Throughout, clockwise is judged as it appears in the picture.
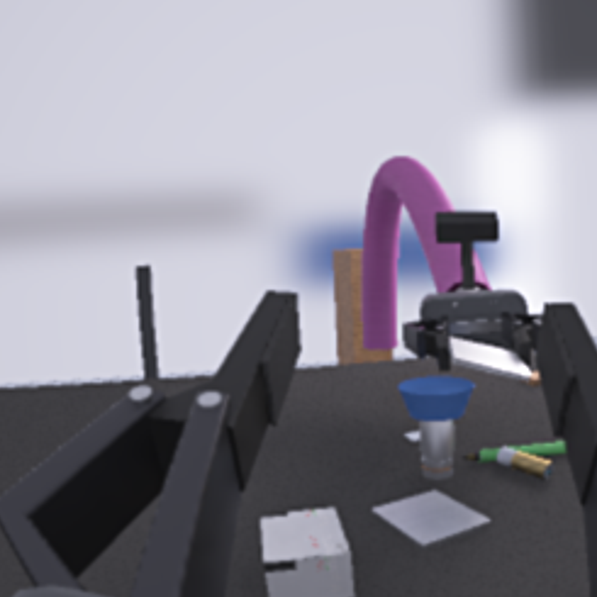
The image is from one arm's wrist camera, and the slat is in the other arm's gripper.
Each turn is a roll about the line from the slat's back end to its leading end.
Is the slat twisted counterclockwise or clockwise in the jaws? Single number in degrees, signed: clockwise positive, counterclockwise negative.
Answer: 18

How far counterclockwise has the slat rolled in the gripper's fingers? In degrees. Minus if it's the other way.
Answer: -18
